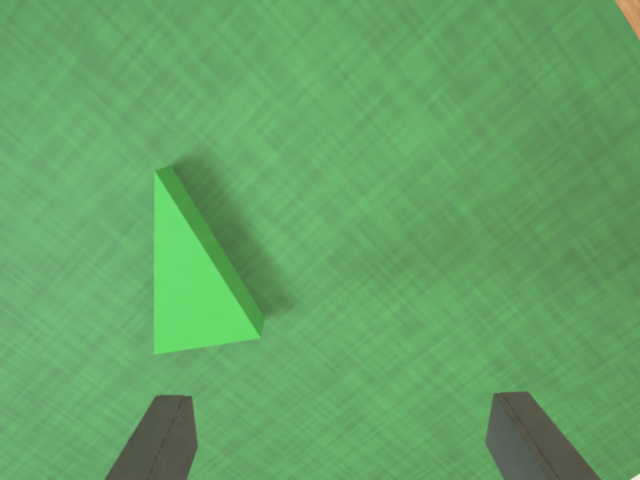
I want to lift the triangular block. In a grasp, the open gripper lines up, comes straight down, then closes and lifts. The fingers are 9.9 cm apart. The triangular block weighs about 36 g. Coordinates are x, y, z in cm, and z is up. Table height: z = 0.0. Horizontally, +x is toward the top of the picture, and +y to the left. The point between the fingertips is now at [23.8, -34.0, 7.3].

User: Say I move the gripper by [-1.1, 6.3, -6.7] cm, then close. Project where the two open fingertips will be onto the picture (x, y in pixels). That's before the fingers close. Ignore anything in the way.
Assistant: [109, 340] and [306, 338]

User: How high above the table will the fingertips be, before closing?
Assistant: 0.6 cm

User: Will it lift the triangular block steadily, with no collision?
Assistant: Yes.

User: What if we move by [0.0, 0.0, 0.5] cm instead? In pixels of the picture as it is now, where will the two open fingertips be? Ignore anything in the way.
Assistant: [191, 431] and [494, 428]

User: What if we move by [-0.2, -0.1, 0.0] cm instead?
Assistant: [199, 424] and [491, 421]

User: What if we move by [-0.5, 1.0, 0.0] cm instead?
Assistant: [166, 434] and [456, 430]

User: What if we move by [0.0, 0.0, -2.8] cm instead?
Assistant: [215, 368] and [459, 366]

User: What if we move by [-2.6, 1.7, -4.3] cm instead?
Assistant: [191, 397] and [405, 395]

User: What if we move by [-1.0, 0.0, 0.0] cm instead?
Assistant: [198, 445] and [484, 441]

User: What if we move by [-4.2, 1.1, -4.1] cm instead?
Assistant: [206, 426] and [417, 424]
